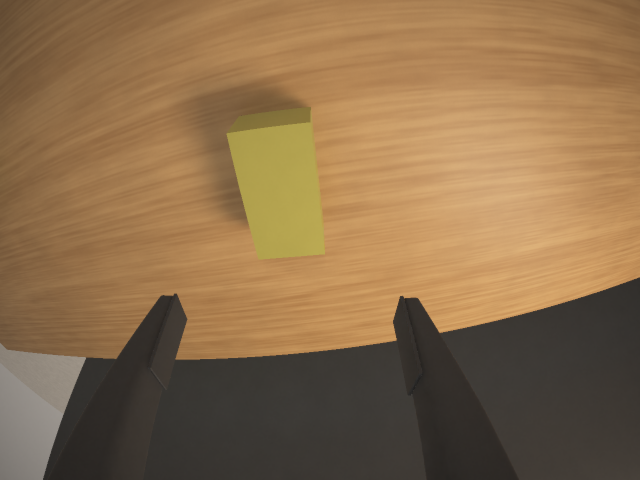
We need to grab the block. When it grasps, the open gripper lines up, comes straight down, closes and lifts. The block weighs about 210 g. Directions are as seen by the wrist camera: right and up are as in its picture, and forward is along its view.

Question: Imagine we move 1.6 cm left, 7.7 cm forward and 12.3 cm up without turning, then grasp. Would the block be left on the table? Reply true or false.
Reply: true

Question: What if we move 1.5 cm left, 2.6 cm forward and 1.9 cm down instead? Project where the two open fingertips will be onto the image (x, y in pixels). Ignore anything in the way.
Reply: [177, 331] and [352, 336]

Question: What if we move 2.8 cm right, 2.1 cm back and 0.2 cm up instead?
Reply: [231, 316] and [480, 311]

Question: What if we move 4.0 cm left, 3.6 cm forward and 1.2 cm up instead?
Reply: [144, 269] and [302, 272]

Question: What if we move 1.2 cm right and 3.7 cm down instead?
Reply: [215, 389] and [418, 388]
